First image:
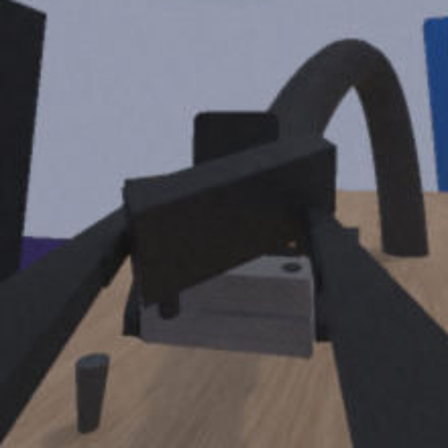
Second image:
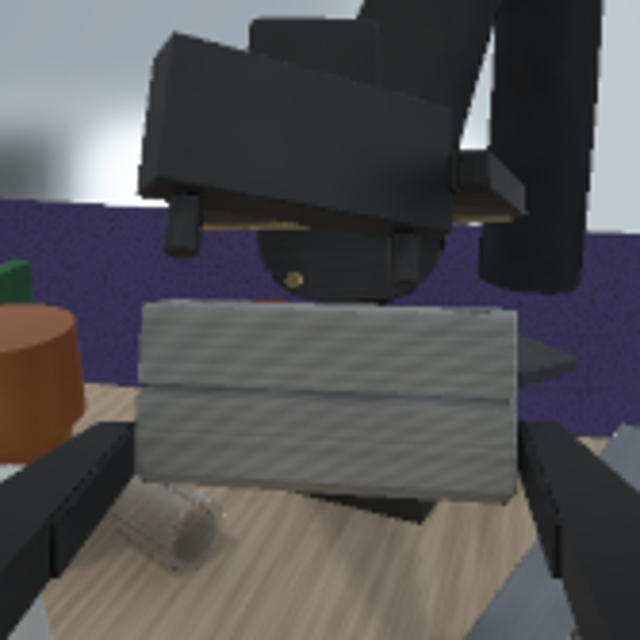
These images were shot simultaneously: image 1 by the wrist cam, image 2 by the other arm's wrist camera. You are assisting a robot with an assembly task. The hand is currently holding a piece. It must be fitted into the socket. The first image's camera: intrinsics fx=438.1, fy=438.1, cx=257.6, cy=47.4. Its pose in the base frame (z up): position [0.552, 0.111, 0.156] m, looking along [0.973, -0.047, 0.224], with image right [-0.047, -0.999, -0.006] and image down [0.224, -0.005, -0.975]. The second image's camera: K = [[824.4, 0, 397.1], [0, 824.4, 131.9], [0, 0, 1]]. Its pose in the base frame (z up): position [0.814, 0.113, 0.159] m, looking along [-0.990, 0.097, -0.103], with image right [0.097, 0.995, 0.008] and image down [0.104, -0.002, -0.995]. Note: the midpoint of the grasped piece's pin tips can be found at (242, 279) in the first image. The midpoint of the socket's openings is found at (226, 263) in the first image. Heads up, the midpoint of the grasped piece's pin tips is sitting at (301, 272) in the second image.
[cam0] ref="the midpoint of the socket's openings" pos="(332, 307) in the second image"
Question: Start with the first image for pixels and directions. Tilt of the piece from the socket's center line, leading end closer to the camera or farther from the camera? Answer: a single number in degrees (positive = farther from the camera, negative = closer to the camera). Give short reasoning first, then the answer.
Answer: If it were straight, the piece would be seen about 61° from end-on
It's seen about 46° from end-on
Its back end leans 61 - 46 = 15° closer to the camera, so its leading end points farther from the camera
Final answer: +15
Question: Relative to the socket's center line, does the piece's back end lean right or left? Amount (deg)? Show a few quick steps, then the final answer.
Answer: Leading end at (242, 279)
30 mm back along its center line: (238, 181)
If it were straight, that would be at (238, 168)
The difference has a component of 1.6 px left
At about 3.87 px/mm, that's 1.6 / 3.87 = 0.4 mm
Its back end leans asin(0.4 / 30) = 1° that way, so its leading end points right
Final answer: 1° left
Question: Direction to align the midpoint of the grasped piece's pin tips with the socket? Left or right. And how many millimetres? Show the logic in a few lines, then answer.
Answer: Leading end at (242, 279), socket at (226, 263)
Gap along the axis ≈ 4.2 mm
Pushed straight in, it lands at (242, 294)
Its miss has a component of 15.7 px right
Scale that way ≈ 3.48 px/mm
Offset = 15.7 / 3.48 = 4.5 mm
Final answer: 4.5 mm left
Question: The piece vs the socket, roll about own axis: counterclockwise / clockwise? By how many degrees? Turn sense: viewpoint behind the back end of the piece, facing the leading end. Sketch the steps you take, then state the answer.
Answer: Across its leading end, its midline runs from (159, 317) to (311, 247)
Matched to the socket, that would run from (161, 270) to (328, 289)
So it's rolled about 39° counterclockwise
Final answer: 39° counterclockwise
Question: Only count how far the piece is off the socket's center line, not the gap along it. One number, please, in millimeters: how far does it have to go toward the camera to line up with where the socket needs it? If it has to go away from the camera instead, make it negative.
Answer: -17.5 mm
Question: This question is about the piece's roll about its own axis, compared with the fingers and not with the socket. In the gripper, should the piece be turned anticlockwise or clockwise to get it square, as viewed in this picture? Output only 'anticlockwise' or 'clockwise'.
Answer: clockwise
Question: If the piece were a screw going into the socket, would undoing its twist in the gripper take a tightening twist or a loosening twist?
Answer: It would take a tightening twist of 31 degrees.
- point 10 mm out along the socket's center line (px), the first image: (224, 231)
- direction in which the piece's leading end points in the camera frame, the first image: [0.02, 0.96, 0.27]
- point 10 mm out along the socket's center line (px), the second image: (334, 237)
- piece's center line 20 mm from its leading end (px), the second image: (306, 159)
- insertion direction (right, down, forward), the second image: [-0.02, 0.99, -0.14]
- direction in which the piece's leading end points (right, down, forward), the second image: [0.00, 0.92, -0.39]
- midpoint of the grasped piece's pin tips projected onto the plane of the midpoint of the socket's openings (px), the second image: (300, 298)
